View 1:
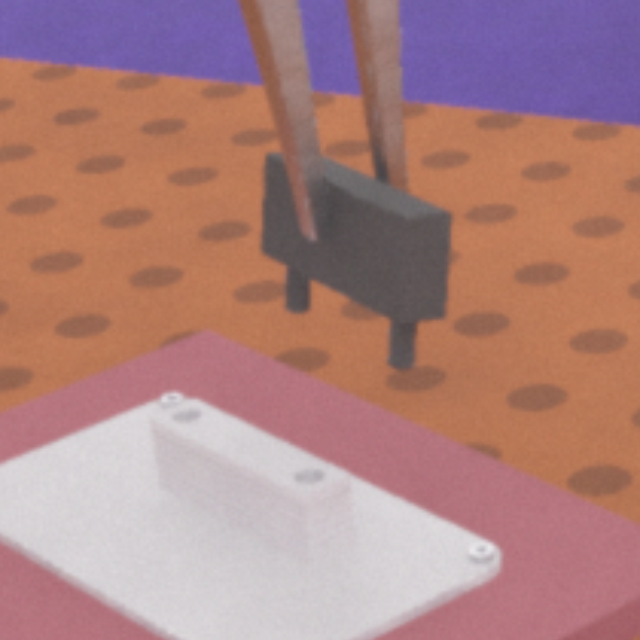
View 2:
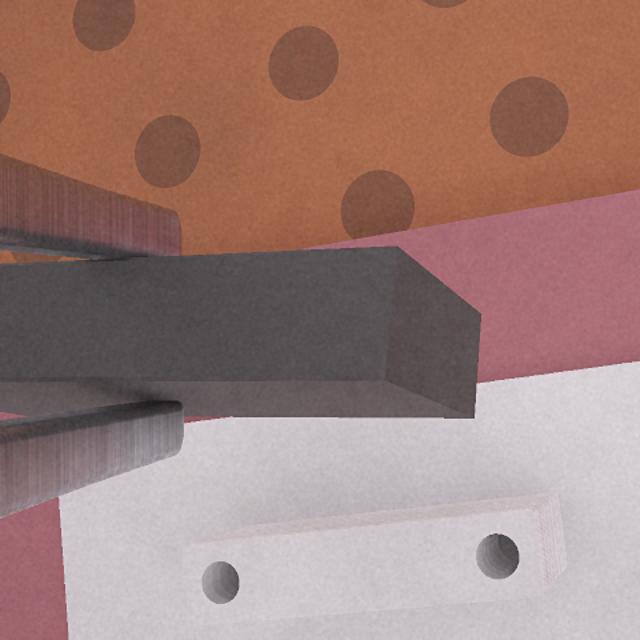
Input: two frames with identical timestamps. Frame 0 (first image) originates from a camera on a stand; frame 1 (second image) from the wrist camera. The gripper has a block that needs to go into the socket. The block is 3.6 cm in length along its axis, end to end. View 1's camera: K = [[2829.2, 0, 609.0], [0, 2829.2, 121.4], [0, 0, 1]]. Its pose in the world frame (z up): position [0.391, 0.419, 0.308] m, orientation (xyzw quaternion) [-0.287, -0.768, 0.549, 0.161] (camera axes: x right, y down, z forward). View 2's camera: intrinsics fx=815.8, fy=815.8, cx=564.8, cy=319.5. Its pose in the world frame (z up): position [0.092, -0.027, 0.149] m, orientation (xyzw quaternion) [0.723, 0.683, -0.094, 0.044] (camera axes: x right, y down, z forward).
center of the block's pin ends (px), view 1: x=347, y=337
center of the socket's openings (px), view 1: x=246, y=445
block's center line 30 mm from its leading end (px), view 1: x=354, y=209
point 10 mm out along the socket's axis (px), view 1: x=241, y=404
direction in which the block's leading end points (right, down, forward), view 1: [-0.07, 0.97, 0.21]
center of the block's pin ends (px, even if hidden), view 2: x=295, y=385
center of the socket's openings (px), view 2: x=354, y=570
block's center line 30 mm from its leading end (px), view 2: x=138, y=333
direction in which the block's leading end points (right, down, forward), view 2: [0.22, 0.25, 0.94]
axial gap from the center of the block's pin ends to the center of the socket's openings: 16.6 mm
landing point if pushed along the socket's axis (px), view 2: x=350, y=384
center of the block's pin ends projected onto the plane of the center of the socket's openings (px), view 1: x=354, y=404
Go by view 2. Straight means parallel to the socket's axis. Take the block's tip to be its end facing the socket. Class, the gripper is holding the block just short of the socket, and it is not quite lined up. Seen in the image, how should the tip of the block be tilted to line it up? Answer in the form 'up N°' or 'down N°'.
up 11°
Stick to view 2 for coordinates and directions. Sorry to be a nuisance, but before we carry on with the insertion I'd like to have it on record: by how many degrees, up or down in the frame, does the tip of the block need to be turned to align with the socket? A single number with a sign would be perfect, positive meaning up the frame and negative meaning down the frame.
+11°
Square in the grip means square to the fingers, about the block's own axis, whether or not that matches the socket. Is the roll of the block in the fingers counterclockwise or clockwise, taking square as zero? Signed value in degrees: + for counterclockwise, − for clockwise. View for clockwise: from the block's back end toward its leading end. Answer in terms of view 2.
0
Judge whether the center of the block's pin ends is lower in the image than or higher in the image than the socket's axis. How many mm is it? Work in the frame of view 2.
higher, 27.8 mm
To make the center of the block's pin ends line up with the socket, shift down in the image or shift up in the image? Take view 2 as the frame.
down
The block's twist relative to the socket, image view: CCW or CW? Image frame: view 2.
CW
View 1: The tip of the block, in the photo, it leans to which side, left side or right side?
left
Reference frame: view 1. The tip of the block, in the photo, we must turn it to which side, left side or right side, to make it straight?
right
